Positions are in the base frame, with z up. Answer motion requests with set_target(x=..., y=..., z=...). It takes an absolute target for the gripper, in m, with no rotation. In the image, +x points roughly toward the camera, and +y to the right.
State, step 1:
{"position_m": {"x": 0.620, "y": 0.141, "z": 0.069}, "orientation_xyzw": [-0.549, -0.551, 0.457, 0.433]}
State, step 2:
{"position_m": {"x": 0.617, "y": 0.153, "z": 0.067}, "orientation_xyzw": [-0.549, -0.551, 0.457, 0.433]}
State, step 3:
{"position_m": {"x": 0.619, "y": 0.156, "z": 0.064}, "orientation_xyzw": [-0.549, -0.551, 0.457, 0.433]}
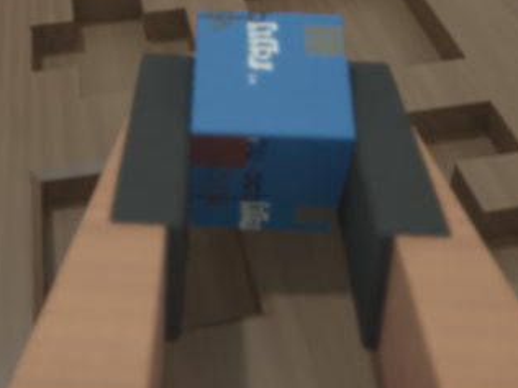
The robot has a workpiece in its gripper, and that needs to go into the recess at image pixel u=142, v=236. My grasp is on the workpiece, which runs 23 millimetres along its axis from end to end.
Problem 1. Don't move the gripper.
set_target(x=0.619, y=0.156, z=0.064)
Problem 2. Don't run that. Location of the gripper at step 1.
{"x": 0.620, "y": 0.141, "z": 0.069}
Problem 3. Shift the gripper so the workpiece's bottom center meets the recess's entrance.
set_target(x=0.630, y=0.141, z=0.062)
